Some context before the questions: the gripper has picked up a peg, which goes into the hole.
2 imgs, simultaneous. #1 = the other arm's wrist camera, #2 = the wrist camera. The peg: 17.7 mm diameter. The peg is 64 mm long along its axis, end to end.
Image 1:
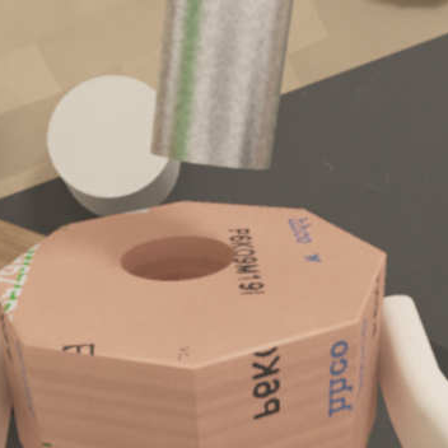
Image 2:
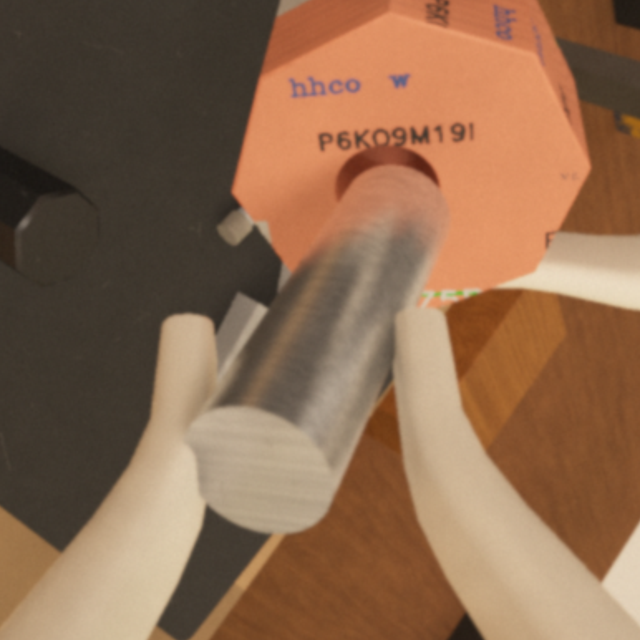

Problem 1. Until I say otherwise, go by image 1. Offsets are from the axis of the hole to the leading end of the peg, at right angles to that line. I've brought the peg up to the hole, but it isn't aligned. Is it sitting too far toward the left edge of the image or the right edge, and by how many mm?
The right edge, 5.8 mm
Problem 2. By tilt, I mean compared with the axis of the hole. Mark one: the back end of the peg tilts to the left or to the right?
right
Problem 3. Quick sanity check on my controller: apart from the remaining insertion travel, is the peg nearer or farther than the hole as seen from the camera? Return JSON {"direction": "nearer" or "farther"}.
{"direction": "nearer"}
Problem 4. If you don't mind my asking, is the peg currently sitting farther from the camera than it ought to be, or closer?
closer
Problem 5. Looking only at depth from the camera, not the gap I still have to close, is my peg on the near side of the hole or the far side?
It's on the near side.
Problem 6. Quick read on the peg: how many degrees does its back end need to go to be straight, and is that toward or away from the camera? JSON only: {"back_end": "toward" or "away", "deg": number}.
{"back_end": "toward", "deg": 11}
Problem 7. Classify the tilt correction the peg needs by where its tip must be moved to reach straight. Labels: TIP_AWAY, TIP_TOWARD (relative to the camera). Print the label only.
TIP_AWAY
